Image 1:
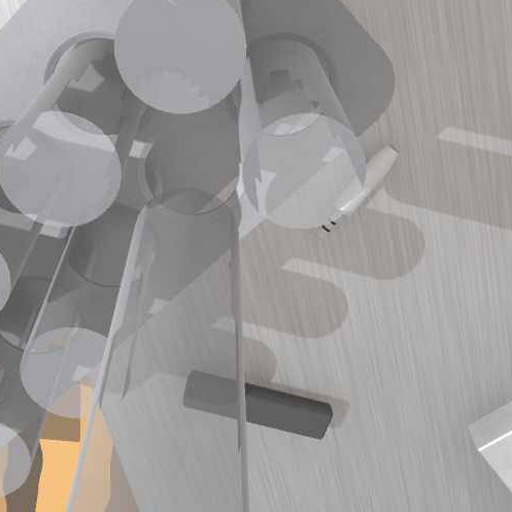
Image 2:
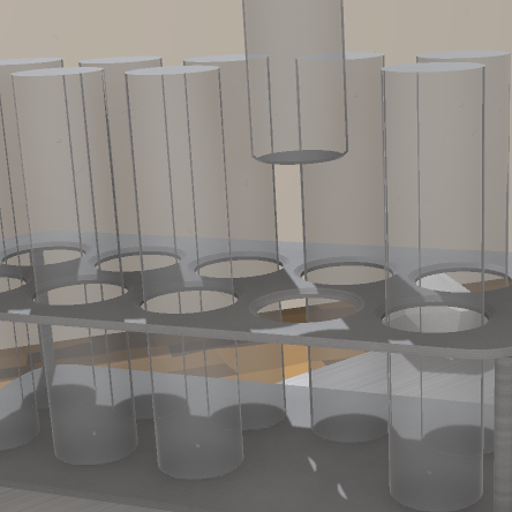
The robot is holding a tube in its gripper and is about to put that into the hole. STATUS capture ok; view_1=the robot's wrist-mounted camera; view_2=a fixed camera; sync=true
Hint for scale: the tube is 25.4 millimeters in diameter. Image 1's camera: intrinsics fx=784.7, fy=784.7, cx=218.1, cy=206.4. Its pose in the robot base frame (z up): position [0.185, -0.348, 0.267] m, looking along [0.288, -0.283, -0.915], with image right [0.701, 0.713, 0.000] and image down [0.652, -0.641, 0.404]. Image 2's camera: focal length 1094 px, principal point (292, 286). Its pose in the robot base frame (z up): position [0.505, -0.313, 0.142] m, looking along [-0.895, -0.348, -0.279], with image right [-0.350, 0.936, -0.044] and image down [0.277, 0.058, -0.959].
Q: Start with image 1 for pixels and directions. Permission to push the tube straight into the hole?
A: Yes. It's lined up and straight, so slide it straight in.
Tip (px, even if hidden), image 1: (186, 234)
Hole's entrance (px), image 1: (191, 173)
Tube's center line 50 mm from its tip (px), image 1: (175, 352)
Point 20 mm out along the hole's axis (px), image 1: (189, 200)
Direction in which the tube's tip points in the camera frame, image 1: [0.01, -0.41, 0.91]
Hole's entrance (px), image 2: (306, 304)
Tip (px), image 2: (300, 157)
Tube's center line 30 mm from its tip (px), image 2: (294, 39)
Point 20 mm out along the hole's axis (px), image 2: (303, 232)
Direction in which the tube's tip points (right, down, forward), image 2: [0.05, 0.96, 0.27]
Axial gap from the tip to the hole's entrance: 0.0403 m
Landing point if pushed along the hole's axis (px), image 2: (306, 304)
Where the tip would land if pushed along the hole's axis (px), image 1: (191, 173)
